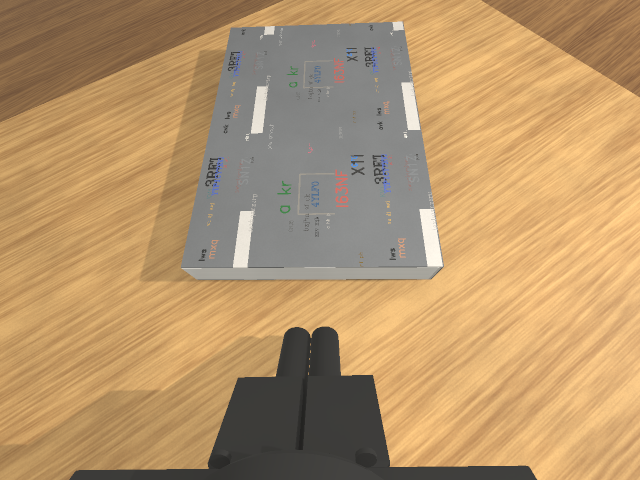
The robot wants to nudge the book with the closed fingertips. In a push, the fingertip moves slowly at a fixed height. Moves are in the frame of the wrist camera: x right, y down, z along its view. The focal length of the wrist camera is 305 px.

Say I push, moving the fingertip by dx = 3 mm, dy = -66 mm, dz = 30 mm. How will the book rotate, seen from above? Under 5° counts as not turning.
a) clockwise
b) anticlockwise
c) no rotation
c
